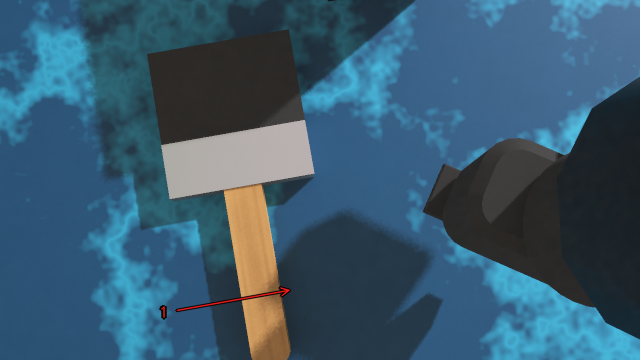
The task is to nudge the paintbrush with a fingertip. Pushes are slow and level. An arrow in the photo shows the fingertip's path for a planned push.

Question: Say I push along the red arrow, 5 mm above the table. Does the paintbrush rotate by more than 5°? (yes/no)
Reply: yes
